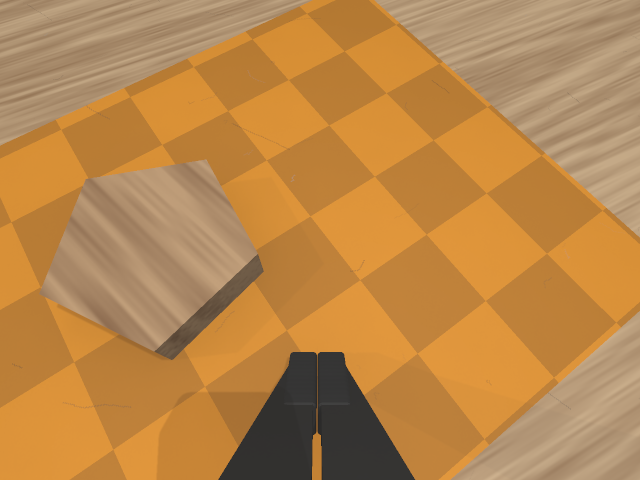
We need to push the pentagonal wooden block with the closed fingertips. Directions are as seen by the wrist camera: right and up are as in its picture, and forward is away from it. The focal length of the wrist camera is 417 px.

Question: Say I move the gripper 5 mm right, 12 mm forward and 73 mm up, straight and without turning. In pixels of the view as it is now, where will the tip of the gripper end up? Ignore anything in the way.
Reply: [329, 167]

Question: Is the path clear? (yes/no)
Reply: yes
